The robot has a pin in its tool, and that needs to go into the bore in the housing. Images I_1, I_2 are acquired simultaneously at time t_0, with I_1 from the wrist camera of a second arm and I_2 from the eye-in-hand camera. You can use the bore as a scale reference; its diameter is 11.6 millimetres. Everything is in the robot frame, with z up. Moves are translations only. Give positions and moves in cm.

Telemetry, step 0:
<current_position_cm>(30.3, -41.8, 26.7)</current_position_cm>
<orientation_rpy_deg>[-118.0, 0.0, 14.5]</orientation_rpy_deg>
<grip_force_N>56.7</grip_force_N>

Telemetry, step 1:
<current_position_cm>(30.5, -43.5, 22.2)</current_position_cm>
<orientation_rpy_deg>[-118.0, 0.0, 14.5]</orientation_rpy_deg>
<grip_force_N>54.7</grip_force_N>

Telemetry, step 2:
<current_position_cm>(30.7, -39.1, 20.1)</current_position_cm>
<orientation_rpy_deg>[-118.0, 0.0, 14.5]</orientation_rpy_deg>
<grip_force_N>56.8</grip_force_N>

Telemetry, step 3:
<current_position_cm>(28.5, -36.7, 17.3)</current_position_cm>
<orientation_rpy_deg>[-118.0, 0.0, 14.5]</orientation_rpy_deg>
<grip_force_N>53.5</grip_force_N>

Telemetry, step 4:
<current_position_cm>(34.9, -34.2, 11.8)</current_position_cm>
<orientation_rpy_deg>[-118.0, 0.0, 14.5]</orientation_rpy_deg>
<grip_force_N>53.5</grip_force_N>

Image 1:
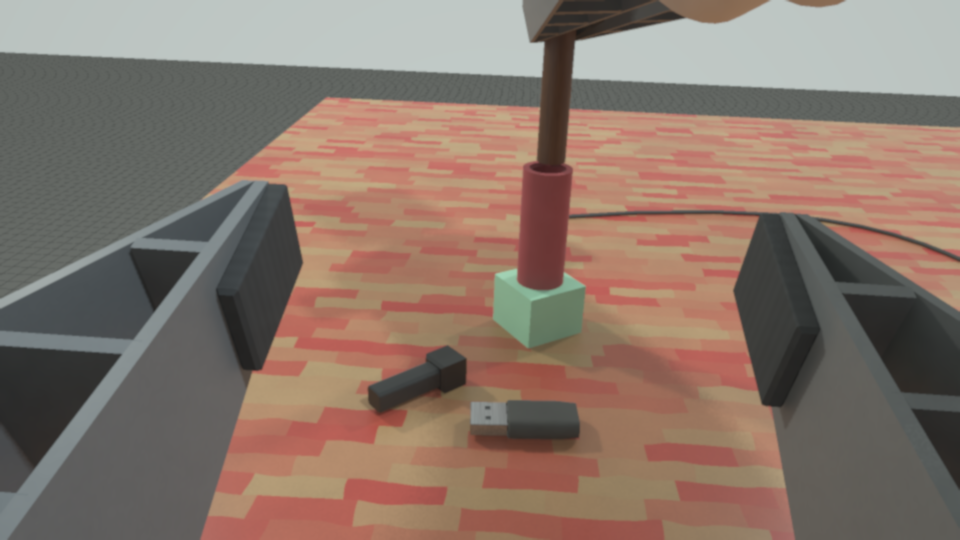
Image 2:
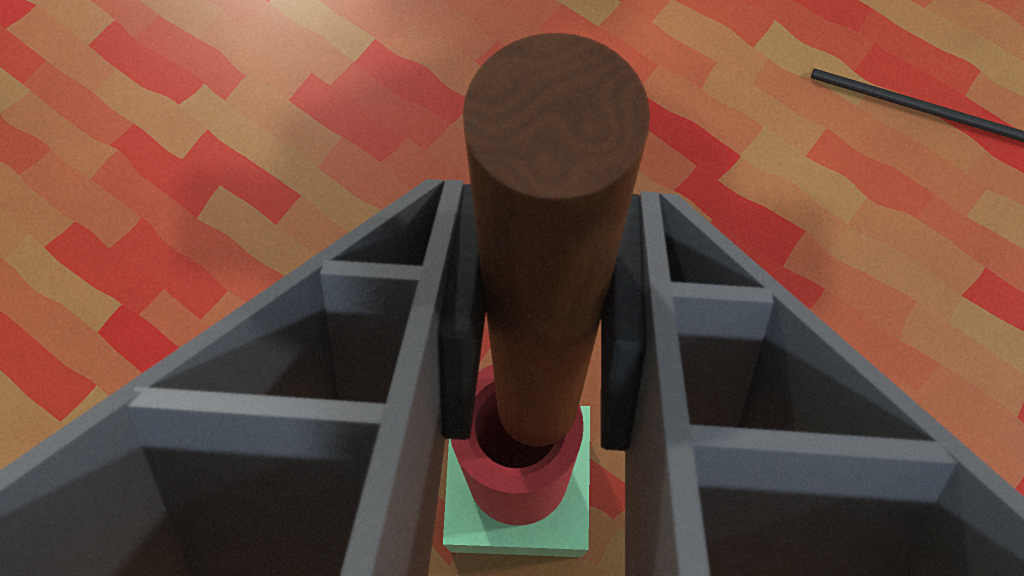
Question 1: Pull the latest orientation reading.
[-118.0, 0.0, 14.5]

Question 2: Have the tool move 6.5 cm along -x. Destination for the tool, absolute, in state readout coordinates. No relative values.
(28.4, -34.2, 11.8)

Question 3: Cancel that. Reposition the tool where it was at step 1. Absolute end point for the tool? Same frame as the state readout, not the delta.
(30.5, -43.5, 22.2)
